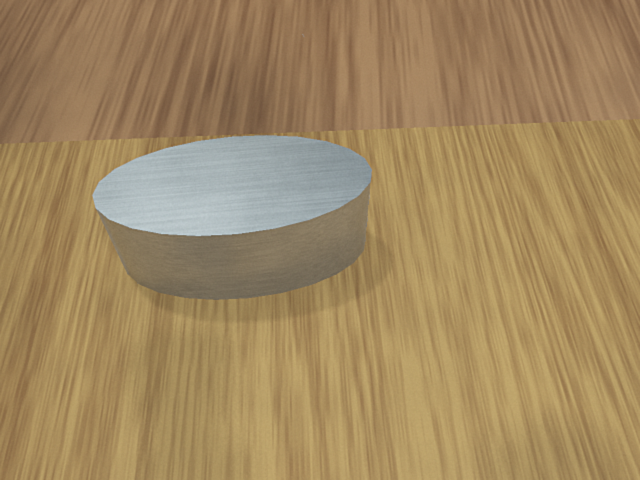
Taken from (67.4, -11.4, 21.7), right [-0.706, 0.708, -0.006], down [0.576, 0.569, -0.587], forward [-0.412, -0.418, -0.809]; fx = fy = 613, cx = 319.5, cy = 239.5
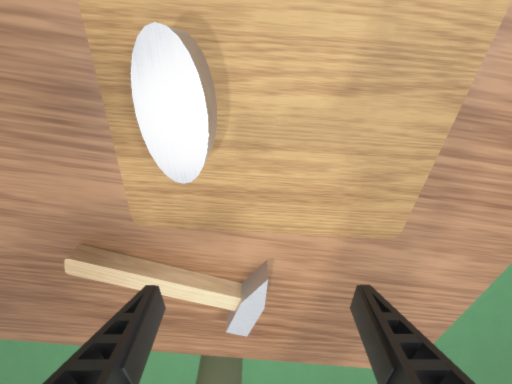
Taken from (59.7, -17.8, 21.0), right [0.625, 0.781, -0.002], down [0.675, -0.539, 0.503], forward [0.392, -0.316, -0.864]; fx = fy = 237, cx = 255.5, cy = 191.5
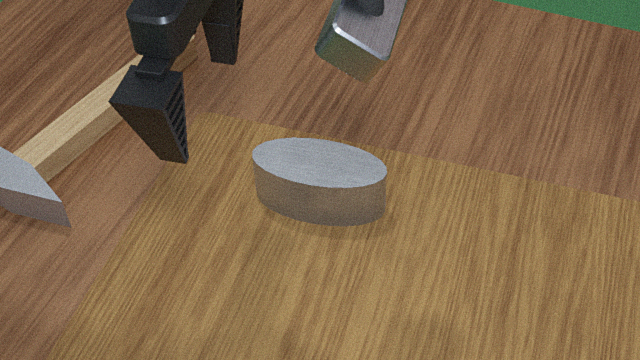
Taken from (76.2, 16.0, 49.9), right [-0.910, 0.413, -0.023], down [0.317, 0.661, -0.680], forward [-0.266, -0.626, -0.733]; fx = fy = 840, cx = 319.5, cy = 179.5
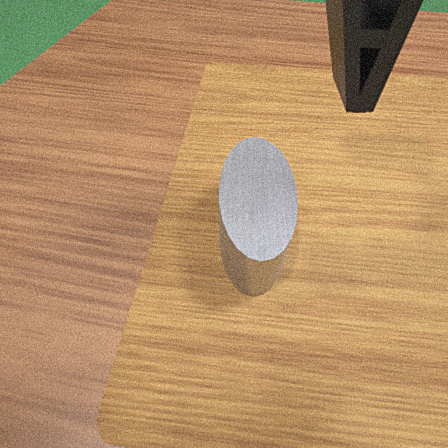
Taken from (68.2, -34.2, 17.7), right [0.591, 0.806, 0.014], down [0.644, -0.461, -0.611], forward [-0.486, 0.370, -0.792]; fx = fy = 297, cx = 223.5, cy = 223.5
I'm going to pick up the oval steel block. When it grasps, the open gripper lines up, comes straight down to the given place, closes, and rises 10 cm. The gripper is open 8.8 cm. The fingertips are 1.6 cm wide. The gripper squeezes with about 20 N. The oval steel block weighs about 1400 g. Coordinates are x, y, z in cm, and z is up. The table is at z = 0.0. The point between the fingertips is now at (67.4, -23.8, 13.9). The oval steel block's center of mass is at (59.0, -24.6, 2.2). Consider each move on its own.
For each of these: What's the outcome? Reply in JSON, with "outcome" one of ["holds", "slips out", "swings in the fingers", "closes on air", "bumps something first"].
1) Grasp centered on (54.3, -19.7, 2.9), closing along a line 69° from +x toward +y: {"outcome": "closes on air"}
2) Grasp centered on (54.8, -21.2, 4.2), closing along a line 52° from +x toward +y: {"outcome": "slips out"}
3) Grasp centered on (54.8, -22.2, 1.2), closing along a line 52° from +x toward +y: {"outcome": "slips out"}
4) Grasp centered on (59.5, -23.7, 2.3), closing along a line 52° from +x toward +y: {"outcome": "holds"}
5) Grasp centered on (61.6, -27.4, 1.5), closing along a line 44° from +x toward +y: {"outcome": "slips out"}
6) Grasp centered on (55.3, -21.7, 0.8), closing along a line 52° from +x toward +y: {"outcome": "slips out"}
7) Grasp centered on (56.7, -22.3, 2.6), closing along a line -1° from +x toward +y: {"outcome": "bumps something first"}
